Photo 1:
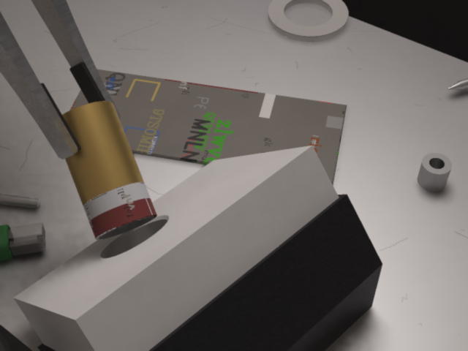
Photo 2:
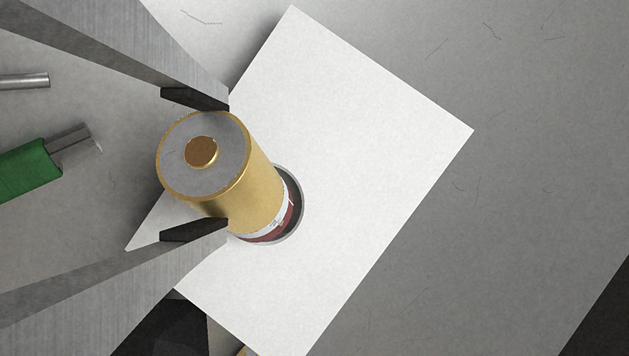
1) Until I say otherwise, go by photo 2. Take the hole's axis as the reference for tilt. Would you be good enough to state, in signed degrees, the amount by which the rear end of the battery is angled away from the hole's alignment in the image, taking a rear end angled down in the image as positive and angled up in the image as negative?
-21°
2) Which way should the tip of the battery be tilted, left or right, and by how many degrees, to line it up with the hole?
Left, 3 degrees
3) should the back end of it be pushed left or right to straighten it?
right
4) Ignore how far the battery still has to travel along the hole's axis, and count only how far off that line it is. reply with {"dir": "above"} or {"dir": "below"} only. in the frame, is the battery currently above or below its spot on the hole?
{"dir": "below"}
